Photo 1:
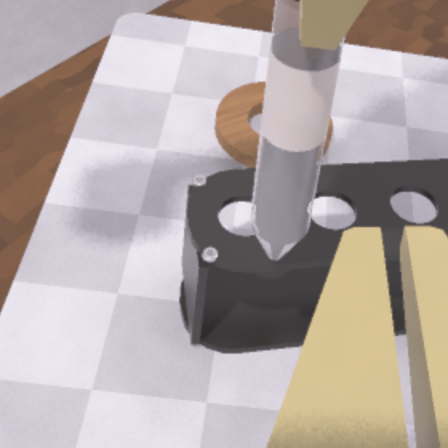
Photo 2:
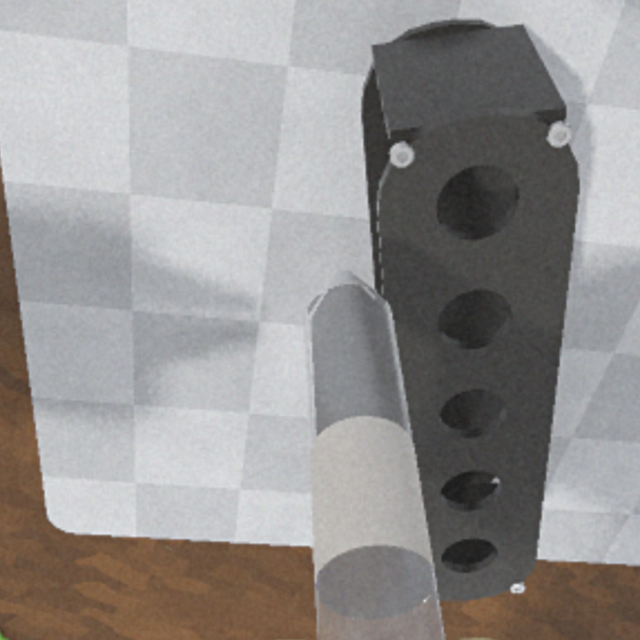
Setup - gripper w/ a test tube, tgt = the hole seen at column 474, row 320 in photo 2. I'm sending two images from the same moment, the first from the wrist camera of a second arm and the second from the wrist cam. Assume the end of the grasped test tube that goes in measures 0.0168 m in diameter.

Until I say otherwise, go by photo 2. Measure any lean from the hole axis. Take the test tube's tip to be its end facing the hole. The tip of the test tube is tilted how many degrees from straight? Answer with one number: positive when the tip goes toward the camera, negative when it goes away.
-2°

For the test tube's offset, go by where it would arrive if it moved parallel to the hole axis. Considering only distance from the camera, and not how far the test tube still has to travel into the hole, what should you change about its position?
Move it farther from the camera

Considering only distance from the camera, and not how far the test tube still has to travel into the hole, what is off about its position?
It is too close to the camera

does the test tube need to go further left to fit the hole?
no

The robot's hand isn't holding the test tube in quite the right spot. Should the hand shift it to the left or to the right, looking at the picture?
It should shift it to the right.
